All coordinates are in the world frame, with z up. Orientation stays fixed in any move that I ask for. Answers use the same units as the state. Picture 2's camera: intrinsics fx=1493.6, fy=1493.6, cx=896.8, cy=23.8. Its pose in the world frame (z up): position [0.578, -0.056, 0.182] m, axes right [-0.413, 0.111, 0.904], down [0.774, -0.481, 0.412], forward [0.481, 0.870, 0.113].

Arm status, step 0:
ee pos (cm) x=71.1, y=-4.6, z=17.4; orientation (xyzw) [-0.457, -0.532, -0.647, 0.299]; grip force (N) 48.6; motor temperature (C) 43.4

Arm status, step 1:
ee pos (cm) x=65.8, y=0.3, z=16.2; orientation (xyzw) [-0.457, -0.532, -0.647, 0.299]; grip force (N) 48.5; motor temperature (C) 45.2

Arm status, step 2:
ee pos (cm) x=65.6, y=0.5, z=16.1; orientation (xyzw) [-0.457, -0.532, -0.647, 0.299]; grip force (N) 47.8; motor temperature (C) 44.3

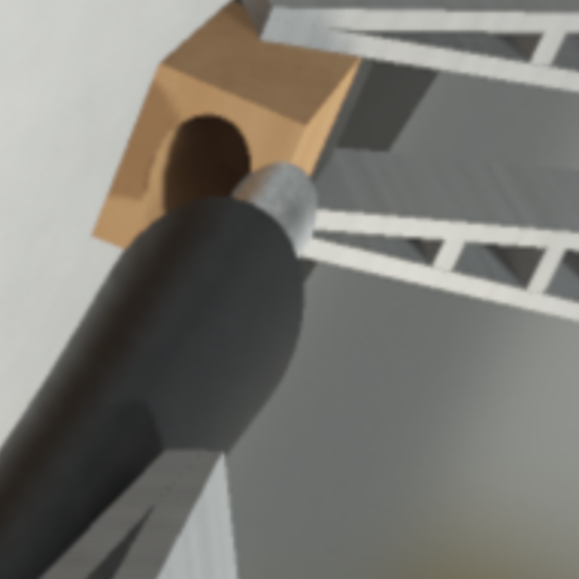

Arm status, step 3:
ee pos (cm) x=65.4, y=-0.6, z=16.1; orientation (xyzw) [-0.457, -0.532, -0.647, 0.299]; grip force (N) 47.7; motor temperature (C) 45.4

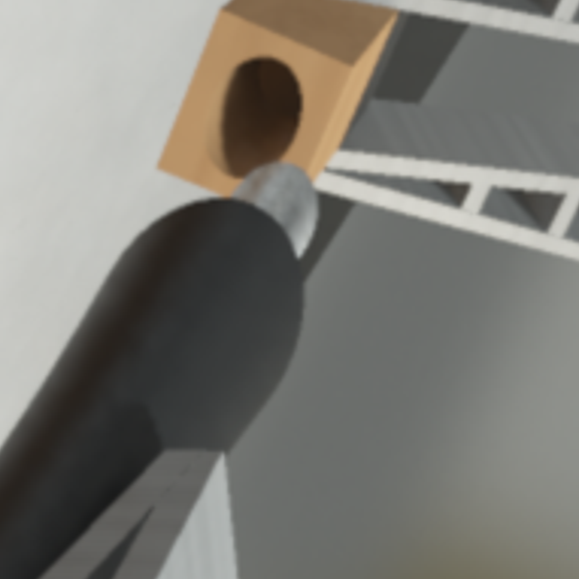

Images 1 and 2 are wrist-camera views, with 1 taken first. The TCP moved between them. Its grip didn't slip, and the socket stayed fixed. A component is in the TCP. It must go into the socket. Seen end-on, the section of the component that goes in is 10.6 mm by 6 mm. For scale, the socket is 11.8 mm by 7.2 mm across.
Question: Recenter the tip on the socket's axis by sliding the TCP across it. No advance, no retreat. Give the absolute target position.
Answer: x=65.7, y=-0.7, z=15.4
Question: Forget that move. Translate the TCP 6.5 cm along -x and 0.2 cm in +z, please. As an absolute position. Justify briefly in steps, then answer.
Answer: Now at x=65.4, y=-0.6, z=16.1
Move by x=-6.5, y=0.0, z=0.2
x: 65.4 - 6.5 = 58.9
y: -0.6 + 0.0 = -0.6
z: 16.1 + 0.2 = 16.3
Final answer: x=58.9, y=-0.6, z=16.3
